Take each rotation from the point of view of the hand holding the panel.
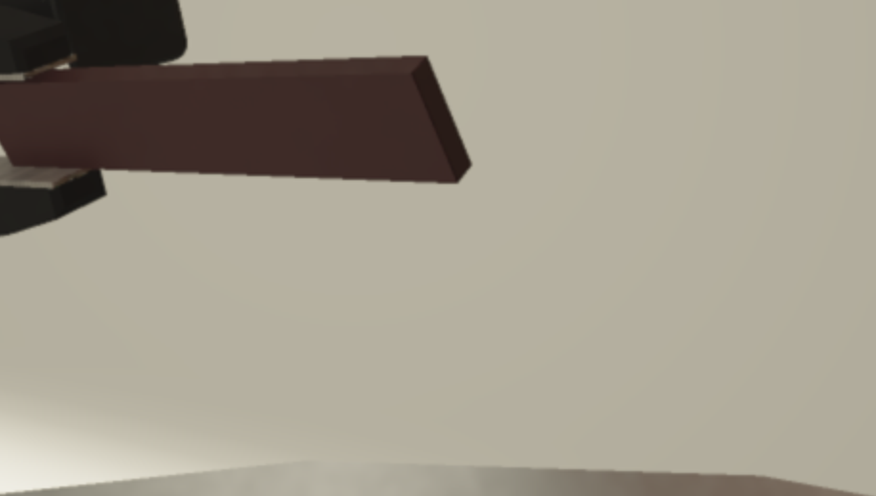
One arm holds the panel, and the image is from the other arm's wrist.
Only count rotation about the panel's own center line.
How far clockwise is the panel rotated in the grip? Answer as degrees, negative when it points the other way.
16

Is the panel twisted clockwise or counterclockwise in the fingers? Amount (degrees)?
16° clockwise
